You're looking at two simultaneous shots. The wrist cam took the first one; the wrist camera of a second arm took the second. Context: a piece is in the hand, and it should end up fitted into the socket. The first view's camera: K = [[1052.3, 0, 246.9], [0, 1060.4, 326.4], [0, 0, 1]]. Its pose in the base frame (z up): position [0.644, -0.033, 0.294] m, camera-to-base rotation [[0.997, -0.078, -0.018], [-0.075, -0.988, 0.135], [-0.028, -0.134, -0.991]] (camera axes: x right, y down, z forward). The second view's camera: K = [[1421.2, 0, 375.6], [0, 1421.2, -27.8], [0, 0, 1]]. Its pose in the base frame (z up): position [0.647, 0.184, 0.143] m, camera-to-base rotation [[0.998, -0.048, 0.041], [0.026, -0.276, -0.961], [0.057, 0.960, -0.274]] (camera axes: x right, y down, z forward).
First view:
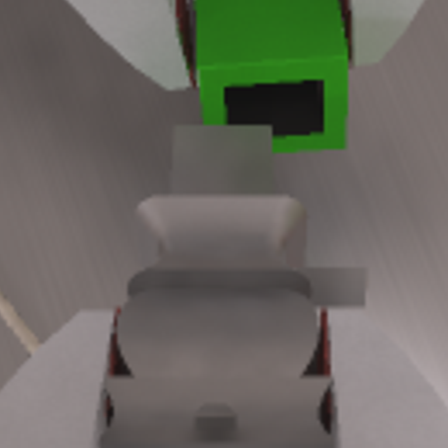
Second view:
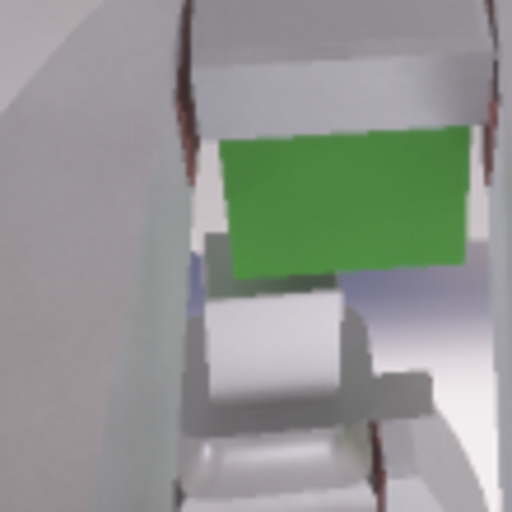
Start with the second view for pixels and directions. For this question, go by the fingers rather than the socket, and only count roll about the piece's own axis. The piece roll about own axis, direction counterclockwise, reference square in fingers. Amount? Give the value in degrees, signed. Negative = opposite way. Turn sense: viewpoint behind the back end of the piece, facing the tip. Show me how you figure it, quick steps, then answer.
Across its tip, its midline runs from [206, 266] to [333, 256]
Square in the fingers, that would run from [206, 266] to [333, 256]
So it's rolled about 0°
Final answer: 0
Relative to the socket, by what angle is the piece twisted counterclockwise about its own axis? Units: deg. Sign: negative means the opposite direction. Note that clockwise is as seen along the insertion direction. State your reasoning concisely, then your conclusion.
Across its tip, its midline runs from [206, 266] to [333, 256]
Matched to the socket, that would run from [206, 263] to [334, 259]
So it's rolled about 3° clockwise
Final answer: -3
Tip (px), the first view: [224, 148]
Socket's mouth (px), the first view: [274, 110]
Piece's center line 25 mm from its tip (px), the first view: [221, 259]
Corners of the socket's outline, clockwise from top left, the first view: [223, 86], [324, 79], [324, 133], [227, 140]
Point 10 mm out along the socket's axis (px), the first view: [278, 149]
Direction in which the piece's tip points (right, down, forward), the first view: [0.00, -0.75, 0.66]
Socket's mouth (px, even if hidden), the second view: [345, 204]
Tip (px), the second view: [270, 261]
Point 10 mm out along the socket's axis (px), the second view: [347, 261]
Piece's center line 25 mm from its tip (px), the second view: [272, 386]
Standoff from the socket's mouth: 9.0 mm
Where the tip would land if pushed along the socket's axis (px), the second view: [265, 210]
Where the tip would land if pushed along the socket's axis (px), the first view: [222, 113]
